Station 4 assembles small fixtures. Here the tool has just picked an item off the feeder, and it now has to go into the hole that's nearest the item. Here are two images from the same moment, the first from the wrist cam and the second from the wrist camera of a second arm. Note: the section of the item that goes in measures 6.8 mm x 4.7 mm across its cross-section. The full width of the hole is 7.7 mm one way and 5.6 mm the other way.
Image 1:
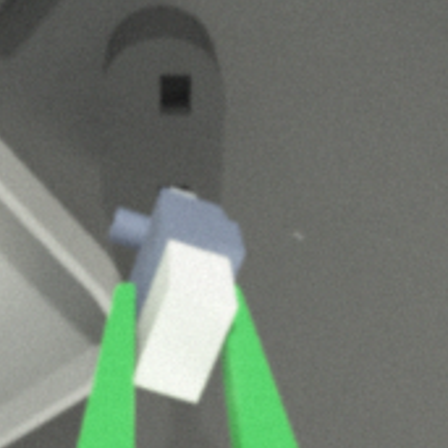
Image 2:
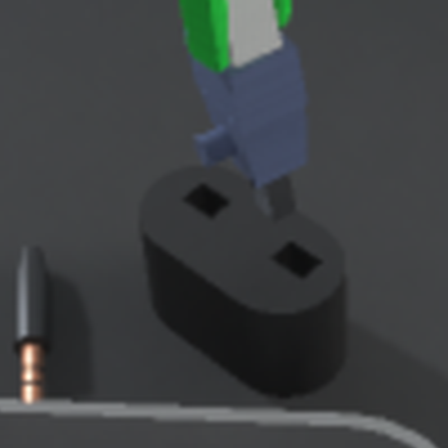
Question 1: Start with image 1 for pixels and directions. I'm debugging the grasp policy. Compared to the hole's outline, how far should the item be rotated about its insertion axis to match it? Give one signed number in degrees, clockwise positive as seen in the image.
-19°

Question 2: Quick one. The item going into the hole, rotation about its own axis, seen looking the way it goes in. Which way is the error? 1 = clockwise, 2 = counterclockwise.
1

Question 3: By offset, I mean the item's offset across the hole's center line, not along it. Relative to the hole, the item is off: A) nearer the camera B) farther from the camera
A

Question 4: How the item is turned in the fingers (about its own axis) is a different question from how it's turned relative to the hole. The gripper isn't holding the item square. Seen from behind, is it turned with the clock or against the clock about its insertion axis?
It's turned with the clock.

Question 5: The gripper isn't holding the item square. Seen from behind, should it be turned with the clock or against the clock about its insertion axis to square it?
It should be turned against the clock.

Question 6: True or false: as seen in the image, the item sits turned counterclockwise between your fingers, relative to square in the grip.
False

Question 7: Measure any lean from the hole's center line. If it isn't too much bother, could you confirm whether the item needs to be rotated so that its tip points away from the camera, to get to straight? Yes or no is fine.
No
